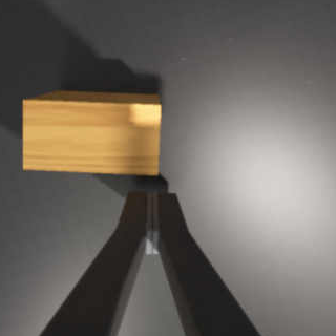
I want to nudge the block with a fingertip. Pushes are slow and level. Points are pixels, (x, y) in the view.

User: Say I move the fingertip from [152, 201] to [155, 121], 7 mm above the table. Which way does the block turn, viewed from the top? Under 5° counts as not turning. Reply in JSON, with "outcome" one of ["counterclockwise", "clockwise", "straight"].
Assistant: {"outcome": "counterclockwise"}
